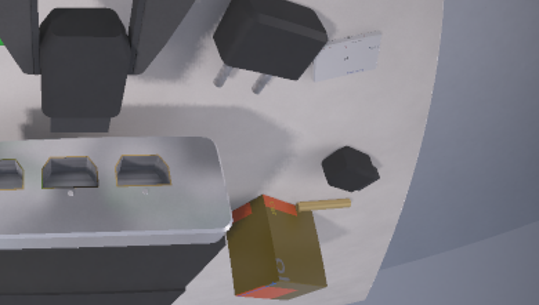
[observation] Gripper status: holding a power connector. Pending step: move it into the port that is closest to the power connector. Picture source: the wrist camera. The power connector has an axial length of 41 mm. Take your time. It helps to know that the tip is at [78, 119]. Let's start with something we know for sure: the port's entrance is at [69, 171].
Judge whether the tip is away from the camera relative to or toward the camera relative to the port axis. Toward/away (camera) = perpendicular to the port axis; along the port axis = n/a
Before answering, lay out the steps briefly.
Tip at [78, 119], port at [69, 171]
Gap along the axis ≈ 21.5 mm
Pushed straight in, it lands at [77, 153]
Its miss has a component of 18.7 px away from the camera
Scale that way ≈ 2.3 px/mm
Offset = 18.7 / 2.3 = 8.1 mm
Final answer: away
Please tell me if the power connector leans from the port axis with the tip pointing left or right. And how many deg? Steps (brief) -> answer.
Tip at [78, 119]
30 mm back along its center line: [83, 52]
If it were straight, that would be at [78, 55]
The difference has a component of 5.2 px right
At about 3.59 px/mm, that's 5.2 / 3.59 = 1.4 mm
Its back end leans asin(1.4 / 30) = 3° that way, so its tip points left
Final answer: 3° left
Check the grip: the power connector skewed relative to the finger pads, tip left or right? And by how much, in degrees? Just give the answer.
0°
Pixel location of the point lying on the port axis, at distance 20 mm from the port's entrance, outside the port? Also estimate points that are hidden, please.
[69, 141]
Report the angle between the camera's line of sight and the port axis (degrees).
30
